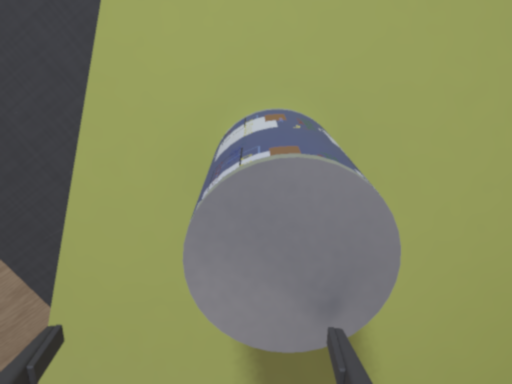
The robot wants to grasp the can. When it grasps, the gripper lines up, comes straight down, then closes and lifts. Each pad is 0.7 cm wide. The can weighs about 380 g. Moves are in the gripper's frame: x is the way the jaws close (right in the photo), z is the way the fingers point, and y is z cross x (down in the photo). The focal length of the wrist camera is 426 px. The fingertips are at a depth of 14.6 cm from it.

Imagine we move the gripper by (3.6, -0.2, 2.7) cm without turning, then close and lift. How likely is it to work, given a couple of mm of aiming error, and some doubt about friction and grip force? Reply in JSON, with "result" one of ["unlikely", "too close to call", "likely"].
{"result": "too close to call"}

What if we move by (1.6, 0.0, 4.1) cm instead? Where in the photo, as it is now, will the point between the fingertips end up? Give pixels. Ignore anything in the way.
(244, 273)

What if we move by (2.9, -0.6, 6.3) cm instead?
(273, 239)

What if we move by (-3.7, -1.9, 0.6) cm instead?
(87, 274)

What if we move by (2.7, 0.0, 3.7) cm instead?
(270, 278)
